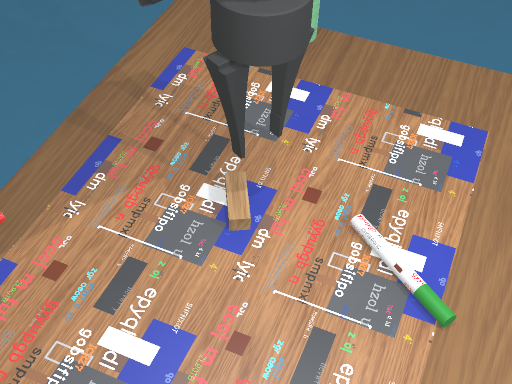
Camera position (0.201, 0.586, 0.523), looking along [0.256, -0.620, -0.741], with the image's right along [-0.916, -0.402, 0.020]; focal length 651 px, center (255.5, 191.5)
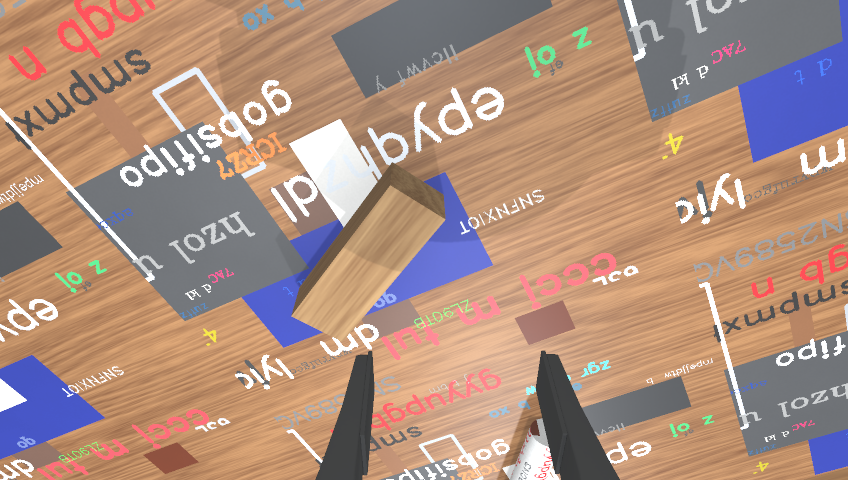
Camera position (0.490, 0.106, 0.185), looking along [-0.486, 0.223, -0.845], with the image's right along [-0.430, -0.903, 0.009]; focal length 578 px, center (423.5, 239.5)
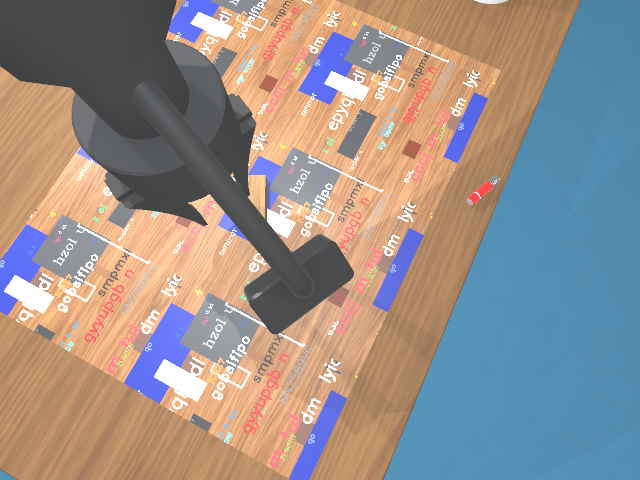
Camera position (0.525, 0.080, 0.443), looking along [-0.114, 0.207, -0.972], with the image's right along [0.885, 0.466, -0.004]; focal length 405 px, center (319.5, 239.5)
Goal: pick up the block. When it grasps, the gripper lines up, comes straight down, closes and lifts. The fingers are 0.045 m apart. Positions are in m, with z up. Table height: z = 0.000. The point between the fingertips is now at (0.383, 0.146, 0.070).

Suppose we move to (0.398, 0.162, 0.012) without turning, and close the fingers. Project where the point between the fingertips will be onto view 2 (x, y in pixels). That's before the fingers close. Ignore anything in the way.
(386, 235)

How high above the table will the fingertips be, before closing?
0.012 m

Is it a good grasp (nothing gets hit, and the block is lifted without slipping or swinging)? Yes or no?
Yes

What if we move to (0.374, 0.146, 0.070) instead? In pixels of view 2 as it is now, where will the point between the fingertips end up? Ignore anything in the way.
(468, 390)

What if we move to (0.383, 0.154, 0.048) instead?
(428, 325)
